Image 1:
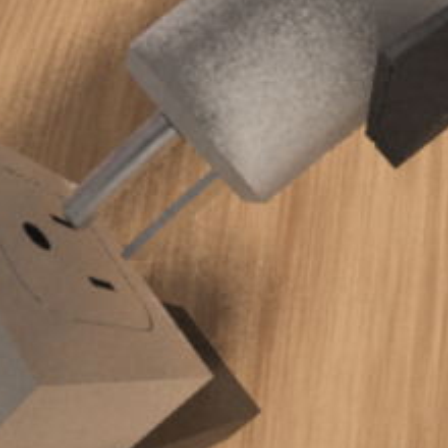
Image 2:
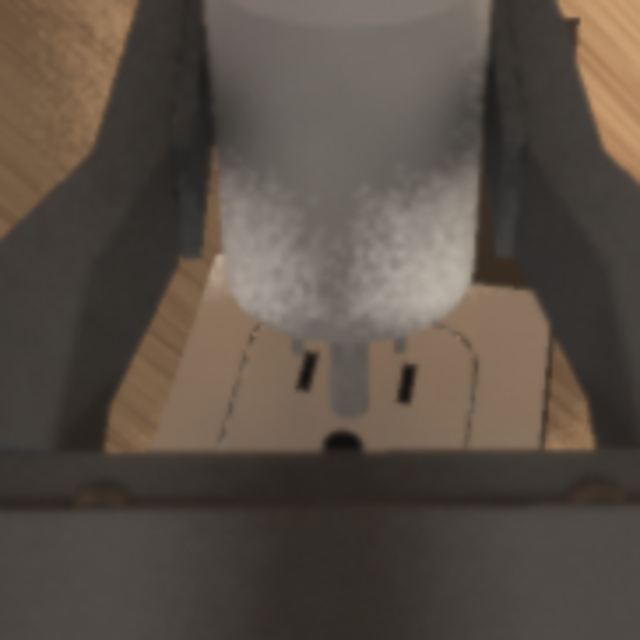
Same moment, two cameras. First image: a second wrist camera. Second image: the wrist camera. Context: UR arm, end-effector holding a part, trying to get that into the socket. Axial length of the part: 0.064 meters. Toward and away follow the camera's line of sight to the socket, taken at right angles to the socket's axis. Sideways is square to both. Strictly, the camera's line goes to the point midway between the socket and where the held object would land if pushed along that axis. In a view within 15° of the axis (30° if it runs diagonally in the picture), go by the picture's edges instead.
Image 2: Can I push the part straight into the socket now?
Not yet. Roll the part 10° clockwise, as seen from its rear end. Move the part 2.3 mm to the near side. Then guide it straight in.
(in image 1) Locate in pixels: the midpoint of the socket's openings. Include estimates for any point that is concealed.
(62,245)
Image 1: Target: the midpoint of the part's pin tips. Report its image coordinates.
(91,223)
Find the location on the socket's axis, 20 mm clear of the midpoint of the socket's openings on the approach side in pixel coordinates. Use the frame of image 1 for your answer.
(166,145)
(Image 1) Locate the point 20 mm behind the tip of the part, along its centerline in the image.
(196,127)
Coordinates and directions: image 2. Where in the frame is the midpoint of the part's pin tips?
(349,368)
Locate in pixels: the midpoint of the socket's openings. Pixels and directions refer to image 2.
(350,408)
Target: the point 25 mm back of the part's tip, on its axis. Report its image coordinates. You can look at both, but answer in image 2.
(348,217)
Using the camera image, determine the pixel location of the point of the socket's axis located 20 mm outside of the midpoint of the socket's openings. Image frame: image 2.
(350,293)
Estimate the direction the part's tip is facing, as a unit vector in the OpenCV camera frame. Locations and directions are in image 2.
[0.00, 0.80, 0.60]
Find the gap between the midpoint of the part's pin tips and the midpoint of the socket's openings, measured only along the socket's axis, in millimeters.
4.7
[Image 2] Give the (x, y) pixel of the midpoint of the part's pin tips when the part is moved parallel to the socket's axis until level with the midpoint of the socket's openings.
(349,394)
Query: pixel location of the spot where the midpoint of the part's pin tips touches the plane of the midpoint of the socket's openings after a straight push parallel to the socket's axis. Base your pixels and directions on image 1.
(69,245)
